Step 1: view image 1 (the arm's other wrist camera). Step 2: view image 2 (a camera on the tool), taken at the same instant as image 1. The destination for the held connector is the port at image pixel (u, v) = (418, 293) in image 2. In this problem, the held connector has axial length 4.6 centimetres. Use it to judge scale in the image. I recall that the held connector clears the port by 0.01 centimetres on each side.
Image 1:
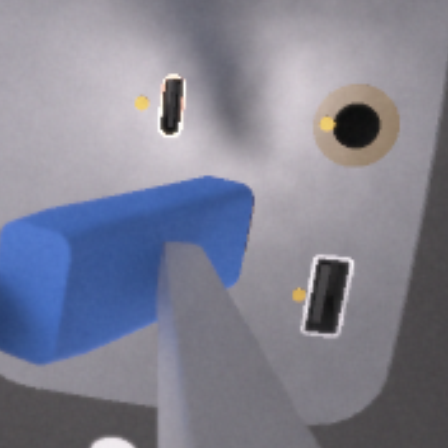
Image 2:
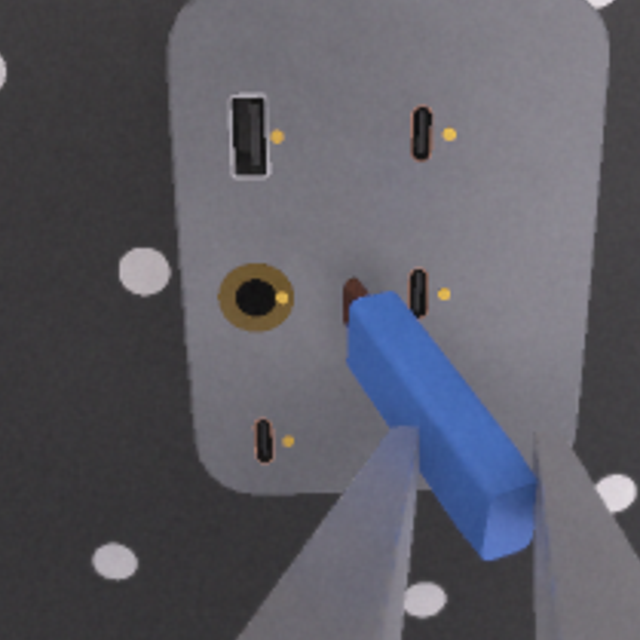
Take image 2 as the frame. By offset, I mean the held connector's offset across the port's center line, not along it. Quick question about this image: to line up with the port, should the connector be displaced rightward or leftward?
It should be displaced rightward.

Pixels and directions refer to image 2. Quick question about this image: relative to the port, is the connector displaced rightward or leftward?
It's displaced leftward.

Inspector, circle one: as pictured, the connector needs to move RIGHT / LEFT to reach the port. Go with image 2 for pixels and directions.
Right

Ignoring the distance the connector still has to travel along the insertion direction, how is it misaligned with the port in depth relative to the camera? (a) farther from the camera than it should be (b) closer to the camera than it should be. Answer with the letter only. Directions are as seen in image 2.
b

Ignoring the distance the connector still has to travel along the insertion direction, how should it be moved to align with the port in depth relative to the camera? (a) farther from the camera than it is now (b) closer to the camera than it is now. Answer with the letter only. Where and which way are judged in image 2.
a

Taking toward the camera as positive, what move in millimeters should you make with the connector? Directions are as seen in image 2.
-9.3 mm

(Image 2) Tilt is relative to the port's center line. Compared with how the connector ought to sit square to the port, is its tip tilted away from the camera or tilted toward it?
Toward it

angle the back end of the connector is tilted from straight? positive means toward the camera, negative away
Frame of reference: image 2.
-15°

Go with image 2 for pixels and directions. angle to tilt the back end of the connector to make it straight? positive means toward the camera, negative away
+15°

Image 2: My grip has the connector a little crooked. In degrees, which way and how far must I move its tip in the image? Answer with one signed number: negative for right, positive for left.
-20°

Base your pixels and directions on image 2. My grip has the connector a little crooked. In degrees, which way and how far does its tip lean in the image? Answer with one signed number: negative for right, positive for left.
20°

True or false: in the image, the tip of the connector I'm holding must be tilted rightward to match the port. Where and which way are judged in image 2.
True
